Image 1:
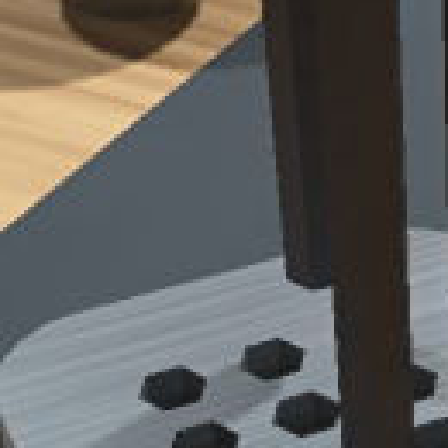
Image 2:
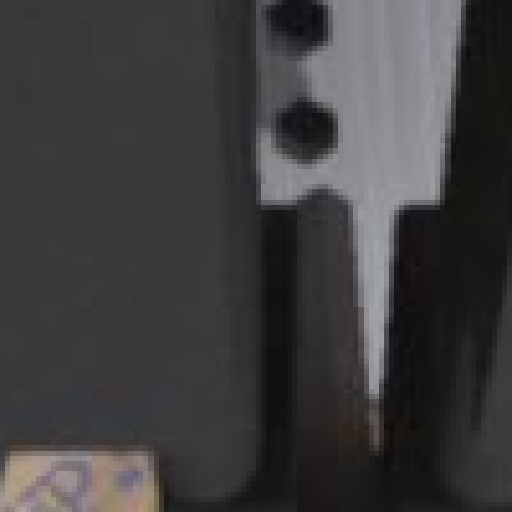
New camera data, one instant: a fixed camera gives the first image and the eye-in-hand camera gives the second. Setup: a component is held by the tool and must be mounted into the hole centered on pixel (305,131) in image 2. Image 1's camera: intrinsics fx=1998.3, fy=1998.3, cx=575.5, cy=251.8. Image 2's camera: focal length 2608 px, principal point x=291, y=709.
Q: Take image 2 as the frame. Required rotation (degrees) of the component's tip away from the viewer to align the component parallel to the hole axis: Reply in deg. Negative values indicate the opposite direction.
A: -0.1
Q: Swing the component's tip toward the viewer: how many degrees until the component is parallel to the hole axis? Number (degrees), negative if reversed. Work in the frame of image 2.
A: 0.1
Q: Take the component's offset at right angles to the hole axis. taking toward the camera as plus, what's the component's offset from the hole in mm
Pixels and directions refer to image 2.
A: -6.0 mm
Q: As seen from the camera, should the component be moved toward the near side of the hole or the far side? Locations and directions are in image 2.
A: near
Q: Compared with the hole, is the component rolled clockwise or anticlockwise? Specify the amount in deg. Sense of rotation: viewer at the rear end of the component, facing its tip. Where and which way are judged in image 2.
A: clockwise, 4.7°
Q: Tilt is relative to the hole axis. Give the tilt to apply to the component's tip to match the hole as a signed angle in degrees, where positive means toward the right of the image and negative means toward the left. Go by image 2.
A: +1.6°
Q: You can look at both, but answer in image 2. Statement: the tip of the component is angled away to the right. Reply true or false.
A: false
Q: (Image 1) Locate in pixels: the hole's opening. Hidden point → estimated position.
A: x=272, y=359
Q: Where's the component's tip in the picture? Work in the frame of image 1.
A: x=319, y=275
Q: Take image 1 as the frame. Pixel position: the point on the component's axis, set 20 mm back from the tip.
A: x=306, y=107
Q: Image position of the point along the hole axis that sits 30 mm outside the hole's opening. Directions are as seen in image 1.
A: x=251, y=114
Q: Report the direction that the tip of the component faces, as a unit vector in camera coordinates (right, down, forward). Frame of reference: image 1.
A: [-0.01, 0.83, 0.56]
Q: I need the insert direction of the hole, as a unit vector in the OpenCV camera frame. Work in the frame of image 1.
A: [-0.02, 0.81, 0.58]
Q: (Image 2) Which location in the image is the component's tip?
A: x=321, y=217
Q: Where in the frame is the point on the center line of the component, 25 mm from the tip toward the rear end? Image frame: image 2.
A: x=326, y=310
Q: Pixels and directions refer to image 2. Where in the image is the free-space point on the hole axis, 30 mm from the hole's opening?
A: x=300, y=234
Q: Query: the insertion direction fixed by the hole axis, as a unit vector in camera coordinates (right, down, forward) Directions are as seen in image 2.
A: [0.02, -0.50, 0.87]
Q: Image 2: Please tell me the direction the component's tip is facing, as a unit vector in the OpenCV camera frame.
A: [-0.01, -0.50, 0.87]
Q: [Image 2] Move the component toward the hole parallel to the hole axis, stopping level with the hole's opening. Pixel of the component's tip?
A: x=321, y=190
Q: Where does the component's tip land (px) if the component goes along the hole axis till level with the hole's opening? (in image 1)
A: x=323, y=336
